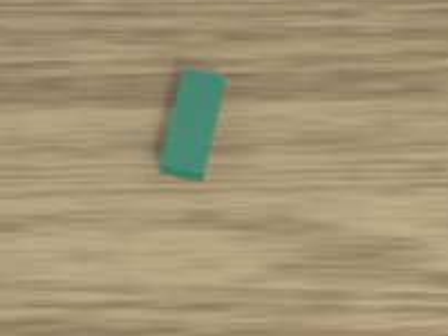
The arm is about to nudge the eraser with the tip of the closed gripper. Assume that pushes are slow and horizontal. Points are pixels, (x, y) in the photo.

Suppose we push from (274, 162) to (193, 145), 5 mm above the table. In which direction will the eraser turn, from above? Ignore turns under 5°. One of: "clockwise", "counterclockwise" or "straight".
clockwise
